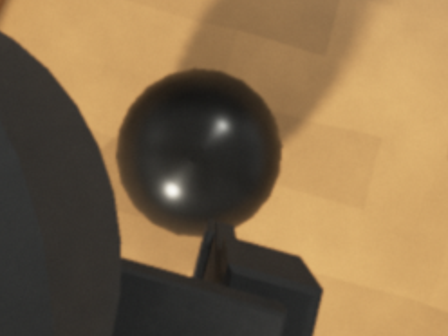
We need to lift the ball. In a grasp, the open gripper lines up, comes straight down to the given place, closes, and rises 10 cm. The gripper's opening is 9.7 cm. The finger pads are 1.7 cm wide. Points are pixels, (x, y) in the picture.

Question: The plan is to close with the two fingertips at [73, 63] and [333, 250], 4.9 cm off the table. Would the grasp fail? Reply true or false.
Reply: true
